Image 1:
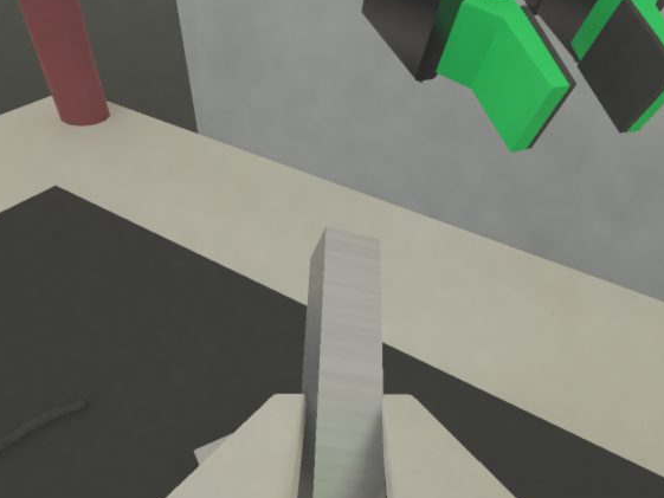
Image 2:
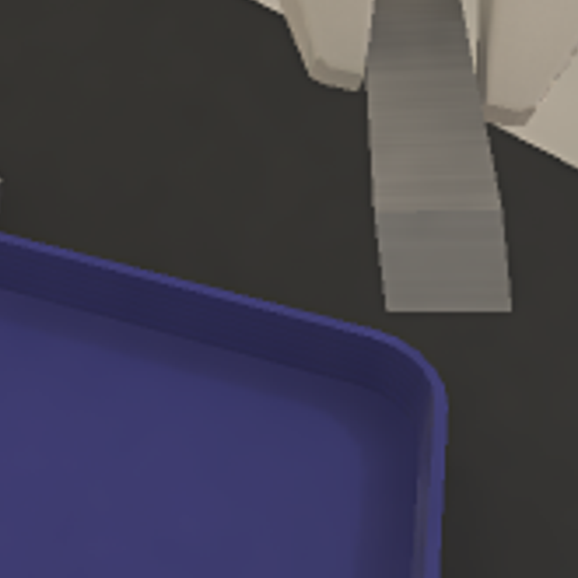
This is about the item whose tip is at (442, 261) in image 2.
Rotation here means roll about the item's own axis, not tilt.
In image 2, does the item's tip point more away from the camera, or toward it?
toward

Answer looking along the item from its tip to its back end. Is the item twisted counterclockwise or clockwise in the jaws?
counterclockwise

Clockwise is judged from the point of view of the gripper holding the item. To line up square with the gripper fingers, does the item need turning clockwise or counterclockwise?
counterclockwise
